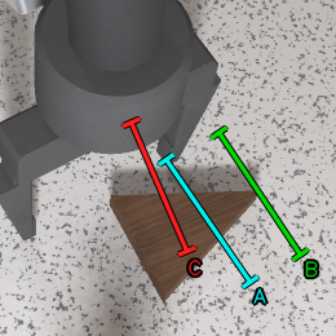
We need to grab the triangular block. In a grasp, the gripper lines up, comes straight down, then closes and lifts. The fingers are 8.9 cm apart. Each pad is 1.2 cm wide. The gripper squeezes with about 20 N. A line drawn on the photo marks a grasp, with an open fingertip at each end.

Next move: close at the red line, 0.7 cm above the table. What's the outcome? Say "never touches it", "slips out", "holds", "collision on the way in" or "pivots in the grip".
collision on the way in
